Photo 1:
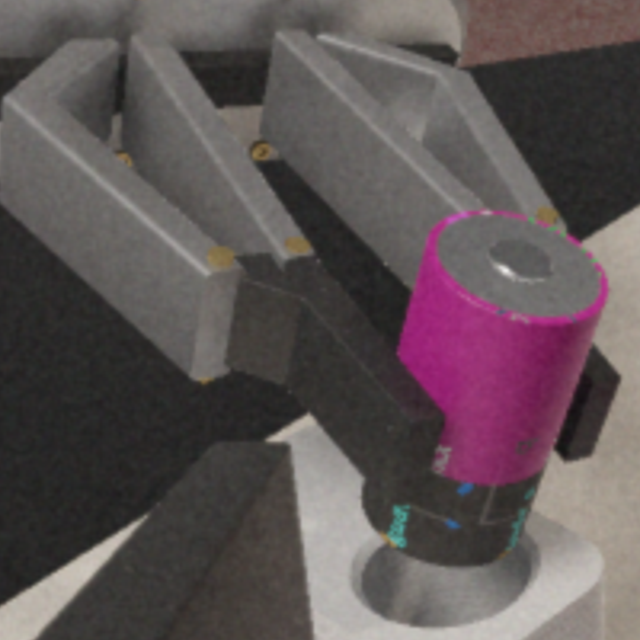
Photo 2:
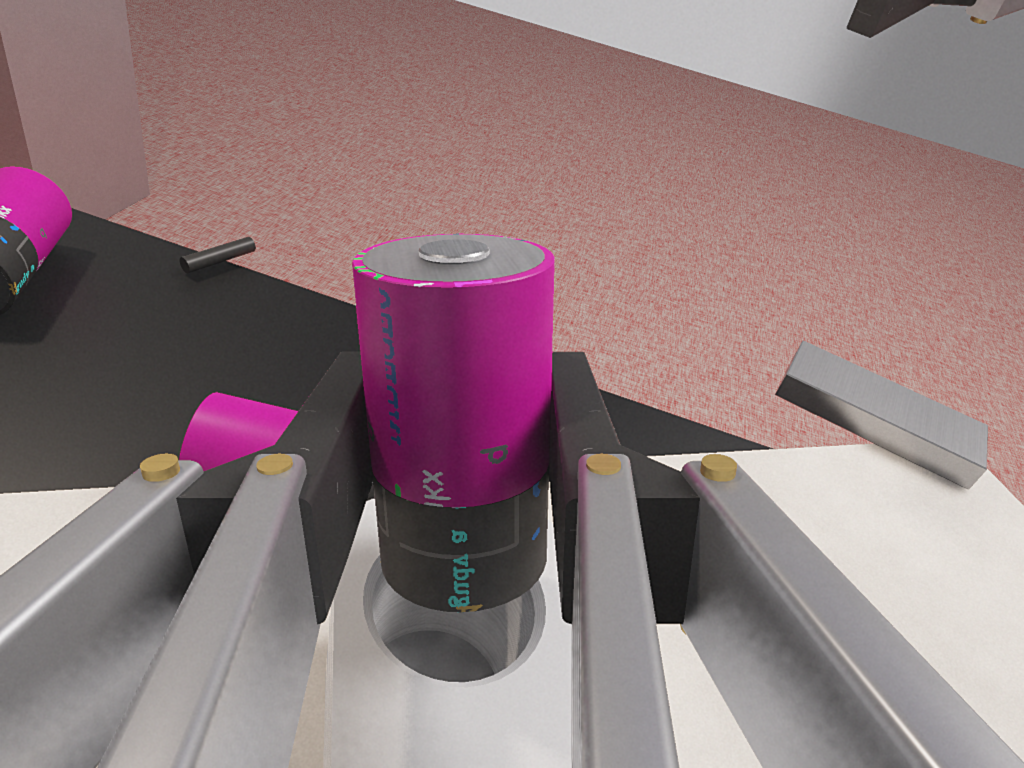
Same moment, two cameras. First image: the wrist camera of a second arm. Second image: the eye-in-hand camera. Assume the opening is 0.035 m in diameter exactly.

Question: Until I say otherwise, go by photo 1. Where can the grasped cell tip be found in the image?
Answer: (443, 509)

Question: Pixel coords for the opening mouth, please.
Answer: (445, 565)

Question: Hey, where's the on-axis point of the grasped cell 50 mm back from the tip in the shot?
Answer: (504, 313)

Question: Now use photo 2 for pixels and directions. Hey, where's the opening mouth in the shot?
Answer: (456, 598)

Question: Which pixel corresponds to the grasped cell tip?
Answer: (464, 555)

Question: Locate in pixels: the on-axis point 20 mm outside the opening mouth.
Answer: (472, 540)

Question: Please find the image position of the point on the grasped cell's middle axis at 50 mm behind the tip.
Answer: (456, 318)

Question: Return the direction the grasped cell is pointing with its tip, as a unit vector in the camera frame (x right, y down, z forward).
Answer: [0.00, 0.91, 0.42]

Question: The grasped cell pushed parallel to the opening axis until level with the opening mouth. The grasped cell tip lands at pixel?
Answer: (453, 596)

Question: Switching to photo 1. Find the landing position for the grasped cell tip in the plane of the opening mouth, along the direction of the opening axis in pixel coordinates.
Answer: (449, 565)

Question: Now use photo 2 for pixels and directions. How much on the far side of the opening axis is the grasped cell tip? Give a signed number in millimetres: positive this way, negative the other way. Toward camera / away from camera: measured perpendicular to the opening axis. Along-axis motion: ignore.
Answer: 0.3

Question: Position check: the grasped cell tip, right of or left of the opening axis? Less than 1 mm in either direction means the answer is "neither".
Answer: neither

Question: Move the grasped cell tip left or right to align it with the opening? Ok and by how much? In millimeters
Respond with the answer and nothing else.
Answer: Right, 0.6 mm

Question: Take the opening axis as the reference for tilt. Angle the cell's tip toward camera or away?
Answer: away

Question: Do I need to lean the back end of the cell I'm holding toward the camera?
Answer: Yes.

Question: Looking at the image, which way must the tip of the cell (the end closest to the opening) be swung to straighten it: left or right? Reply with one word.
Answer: left

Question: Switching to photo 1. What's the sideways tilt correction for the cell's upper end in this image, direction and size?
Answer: Left, 17°

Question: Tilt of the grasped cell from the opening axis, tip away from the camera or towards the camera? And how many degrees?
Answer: Away, 8°

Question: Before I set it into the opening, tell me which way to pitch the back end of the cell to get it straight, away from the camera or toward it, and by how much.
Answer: Away from the camera by 8°
